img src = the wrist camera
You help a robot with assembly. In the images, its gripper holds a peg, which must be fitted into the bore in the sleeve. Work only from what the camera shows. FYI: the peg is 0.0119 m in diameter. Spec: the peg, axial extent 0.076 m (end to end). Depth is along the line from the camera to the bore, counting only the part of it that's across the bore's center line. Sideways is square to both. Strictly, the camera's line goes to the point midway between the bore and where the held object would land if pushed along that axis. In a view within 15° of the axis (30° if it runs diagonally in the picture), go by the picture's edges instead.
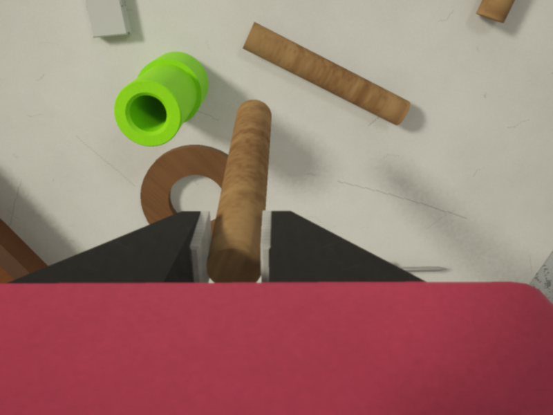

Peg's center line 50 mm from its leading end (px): (243, 200)
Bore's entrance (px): (147, 114)
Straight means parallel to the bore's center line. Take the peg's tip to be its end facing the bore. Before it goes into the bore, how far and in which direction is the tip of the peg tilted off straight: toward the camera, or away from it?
10.0° toward the camera
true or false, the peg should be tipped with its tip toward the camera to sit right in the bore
false
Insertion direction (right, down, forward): [0.00, -0.41, 0.91]
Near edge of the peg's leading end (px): (263, 102)
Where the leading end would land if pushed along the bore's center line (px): (254, 114)
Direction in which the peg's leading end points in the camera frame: [0.02, -0.58, 0.81]
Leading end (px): (254, 116)
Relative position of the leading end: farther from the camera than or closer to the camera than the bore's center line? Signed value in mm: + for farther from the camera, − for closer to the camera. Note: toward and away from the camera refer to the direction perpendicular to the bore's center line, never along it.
-19.6
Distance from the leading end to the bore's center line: 36.7 mm
